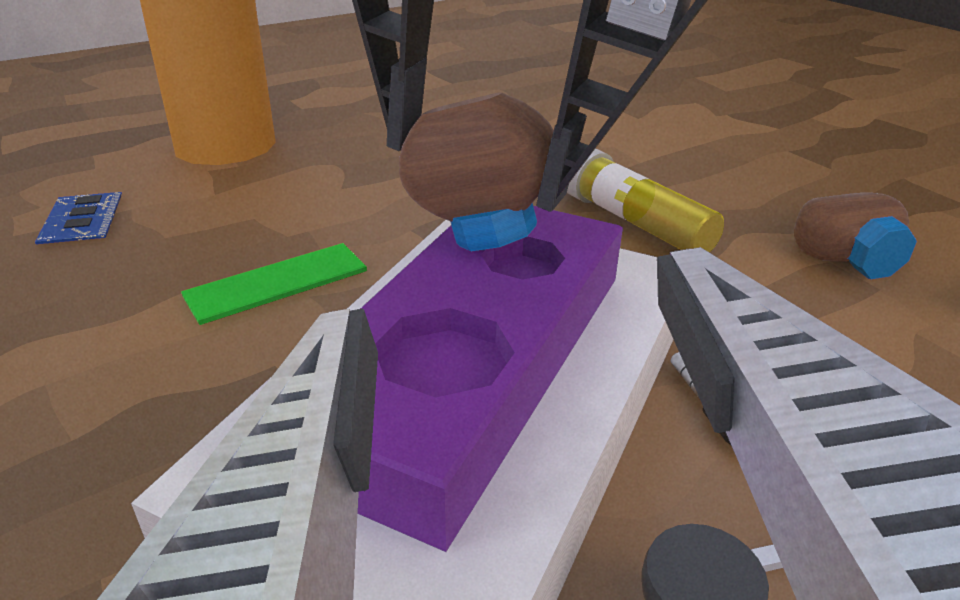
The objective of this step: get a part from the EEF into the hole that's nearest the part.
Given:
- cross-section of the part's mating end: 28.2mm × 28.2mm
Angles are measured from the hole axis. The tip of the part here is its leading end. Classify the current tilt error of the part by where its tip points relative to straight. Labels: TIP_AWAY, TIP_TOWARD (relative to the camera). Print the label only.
TIP_TOWARD
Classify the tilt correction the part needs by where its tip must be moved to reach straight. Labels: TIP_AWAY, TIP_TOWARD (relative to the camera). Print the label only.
TIP_AWAY
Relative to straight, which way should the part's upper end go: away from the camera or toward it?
Its upper end should go toward the camera.
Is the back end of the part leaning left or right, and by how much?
Left, 16°
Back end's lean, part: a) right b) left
b
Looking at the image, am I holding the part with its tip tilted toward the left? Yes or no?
No
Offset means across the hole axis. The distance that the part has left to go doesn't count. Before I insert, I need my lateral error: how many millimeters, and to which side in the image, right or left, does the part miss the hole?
9 mm, left
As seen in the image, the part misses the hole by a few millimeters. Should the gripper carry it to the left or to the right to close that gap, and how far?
To the right, 9 mm
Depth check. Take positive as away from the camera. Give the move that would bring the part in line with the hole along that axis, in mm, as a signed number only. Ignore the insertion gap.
-5
